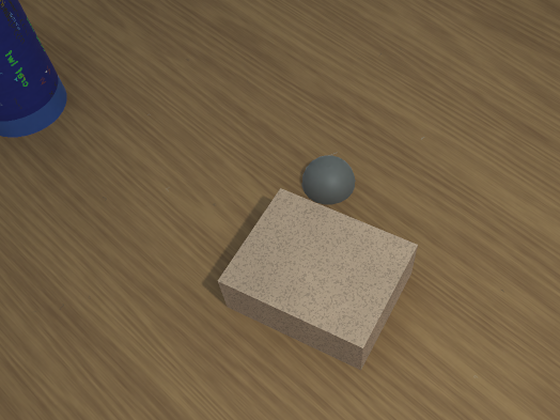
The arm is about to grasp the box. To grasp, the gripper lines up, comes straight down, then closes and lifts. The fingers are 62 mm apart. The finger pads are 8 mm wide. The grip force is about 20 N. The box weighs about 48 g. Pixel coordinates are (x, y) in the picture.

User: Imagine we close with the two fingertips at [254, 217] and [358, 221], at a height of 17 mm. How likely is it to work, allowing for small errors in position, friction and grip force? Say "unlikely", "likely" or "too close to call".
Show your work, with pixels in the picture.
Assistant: Way in: clear.
The fingers overlap it by 14 mm from their tips.
They meet a corner or a slope.
That's too steep for friction to hold.
Answer: unlikely
